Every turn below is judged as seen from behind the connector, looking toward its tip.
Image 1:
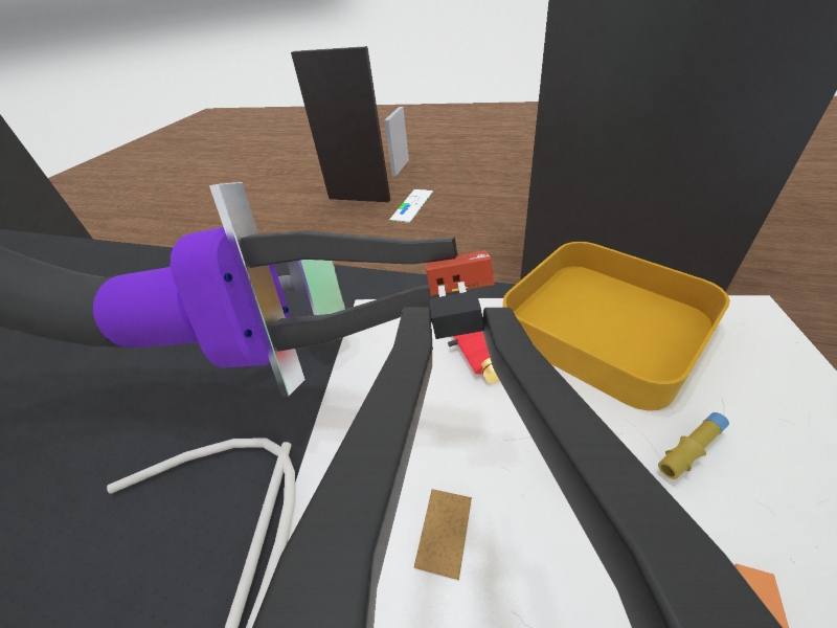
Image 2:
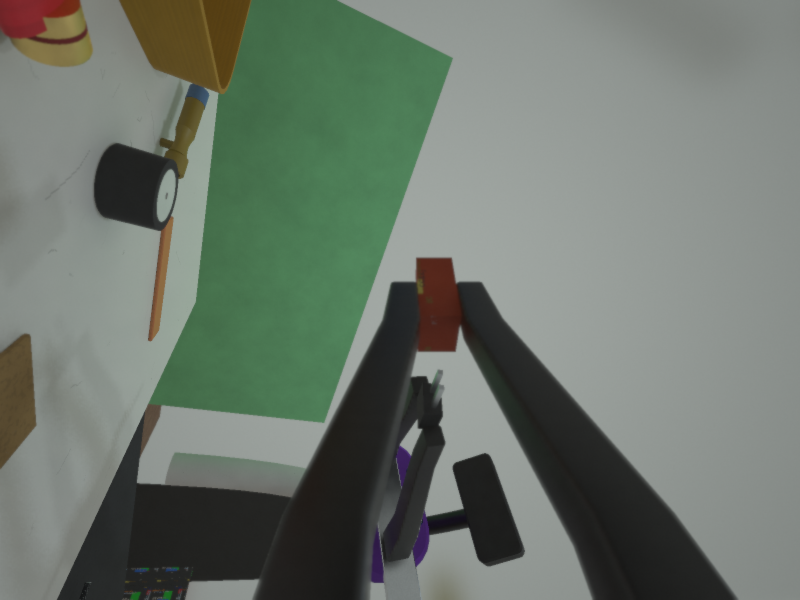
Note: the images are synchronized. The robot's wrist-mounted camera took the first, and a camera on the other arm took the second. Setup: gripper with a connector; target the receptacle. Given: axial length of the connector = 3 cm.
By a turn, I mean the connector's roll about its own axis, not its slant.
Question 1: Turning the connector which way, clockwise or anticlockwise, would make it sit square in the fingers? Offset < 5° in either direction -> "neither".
clockwise
